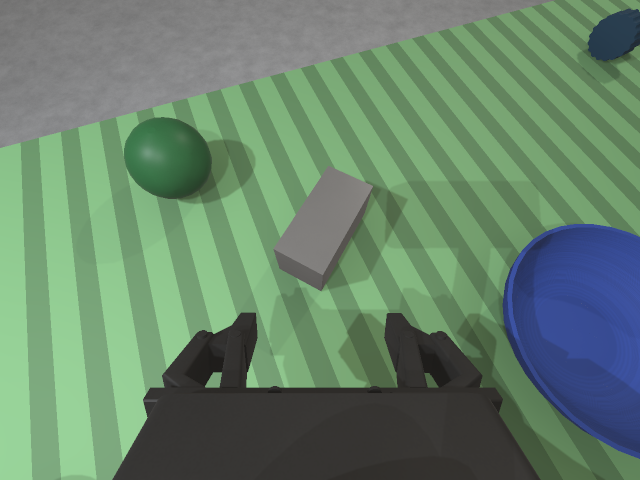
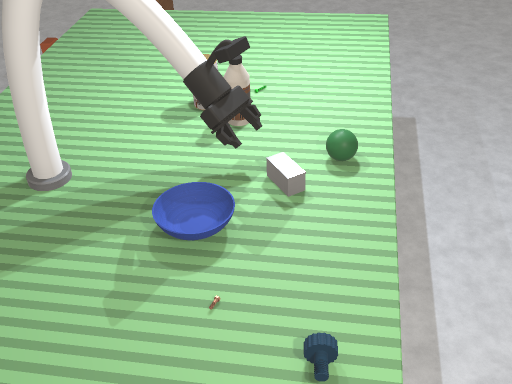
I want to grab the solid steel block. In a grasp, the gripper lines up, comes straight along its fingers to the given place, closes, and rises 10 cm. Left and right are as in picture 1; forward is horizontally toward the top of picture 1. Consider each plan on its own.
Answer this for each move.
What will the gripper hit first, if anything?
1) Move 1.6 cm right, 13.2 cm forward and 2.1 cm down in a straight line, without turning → Nothing
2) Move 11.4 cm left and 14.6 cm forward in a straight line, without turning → Nothing
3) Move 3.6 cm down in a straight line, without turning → Nothing
